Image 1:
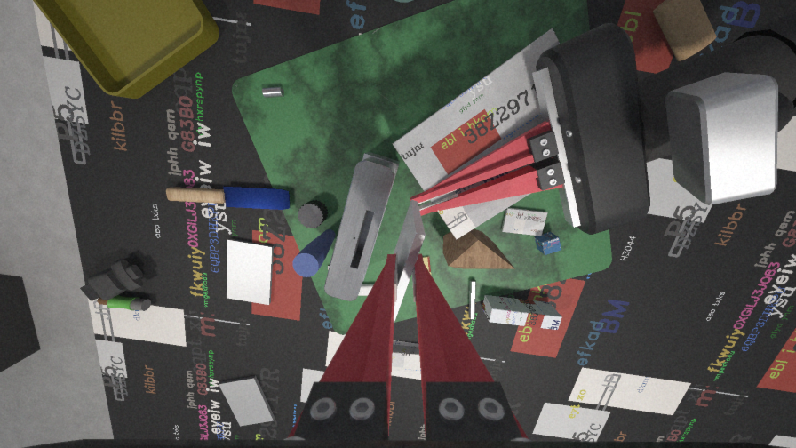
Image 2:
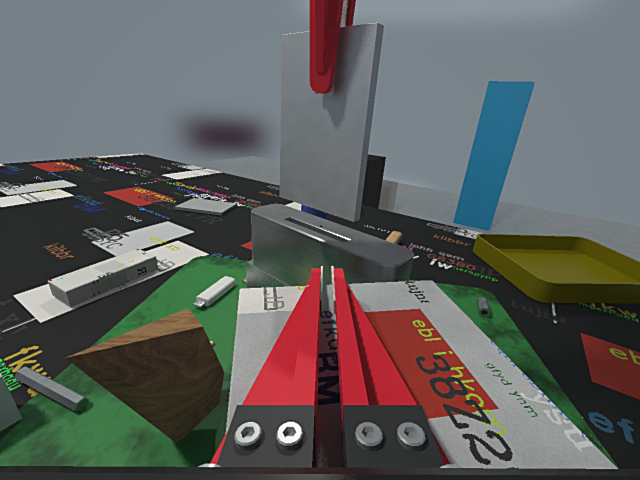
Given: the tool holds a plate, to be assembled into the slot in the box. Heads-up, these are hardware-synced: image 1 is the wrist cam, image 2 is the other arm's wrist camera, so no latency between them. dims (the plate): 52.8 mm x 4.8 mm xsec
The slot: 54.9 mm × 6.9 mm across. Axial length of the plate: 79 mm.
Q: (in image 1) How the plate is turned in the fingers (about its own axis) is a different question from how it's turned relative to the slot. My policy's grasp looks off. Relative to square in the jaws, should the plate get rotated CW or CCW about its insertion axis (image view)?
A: CCW

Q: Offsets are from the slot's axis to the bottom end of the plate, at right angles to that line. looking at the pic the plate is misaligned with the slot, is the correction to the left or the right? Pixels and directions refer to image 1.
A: to the left

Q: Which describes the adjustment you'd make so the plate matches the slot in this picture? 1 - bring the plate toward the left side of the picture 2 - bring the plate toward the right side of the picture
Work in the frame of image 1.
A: 1

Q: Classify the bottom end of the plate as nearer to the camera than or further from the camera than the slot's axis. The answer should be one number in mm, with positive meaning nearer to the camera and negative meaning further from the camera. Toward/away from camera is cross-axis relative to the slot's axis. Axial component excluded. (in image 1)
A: 24.0

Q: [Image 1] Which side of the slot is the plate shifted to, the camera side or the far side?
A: The camera side, 24.0 mm.
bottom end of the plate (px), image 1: (403, 233)
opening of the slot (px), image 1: (361, 240)
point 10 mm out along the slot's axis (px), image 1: (360, 244)
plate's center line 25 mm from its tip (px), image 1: (403, 244)
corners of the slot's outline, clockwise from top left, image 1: (366, 209), (374, 212), (357, 269), (350, 266)
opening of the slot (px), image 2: (314, 228)
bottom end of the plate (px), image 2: (316, 207)
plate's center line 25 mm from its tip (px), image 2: (319, 159)
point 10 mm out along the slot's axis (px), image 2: (315, 214)
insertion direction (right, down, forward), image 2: [-0.06, 0.92, 0.40]
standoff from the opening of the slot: 27.5 mm
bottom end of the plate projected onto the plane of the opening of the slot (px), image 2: (313, 253)
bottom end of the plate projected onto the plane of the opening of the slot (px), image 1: (403, 222)
